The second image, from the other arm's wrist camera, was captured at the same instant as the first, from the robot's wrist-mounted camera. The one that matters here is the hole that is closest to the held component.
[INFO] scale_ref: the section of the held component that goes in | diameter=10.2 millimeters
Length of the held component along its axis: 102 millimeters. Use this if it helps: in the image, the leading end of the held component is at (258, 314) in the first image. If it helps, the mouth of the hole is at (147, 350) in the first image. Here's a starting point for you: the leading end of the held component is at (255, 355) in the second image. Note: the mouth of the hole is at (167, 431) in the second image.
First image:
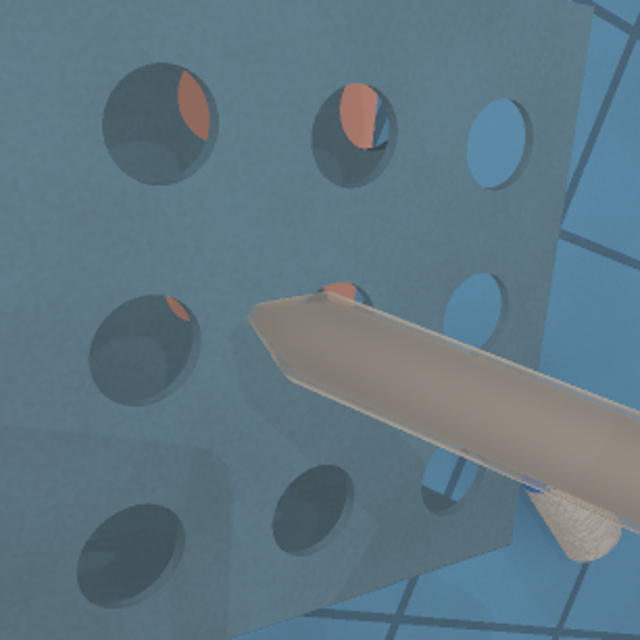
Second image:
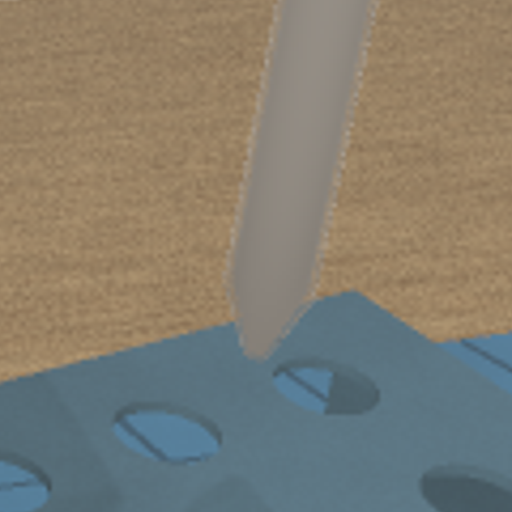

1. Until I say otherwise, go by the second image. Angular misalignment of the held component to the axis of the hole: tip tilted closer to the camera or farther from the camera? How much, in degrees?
Farther, 1°
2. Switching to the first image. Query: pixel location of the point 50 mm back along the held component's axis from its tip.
(630, 468)
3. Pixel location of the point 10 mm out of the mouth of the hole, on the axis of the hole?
(205, 378)
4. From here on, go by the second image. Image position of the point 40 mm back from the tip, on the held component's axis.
(317, 44)
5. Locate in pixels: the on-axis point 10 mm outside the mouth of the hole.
(179, 359)
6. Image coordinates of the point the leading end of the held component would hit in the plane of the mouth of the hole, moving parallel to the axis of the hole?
(240, 438)
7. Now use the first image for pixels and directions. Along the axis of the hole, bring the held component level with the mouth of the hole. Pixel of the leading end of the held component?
(191, 285)
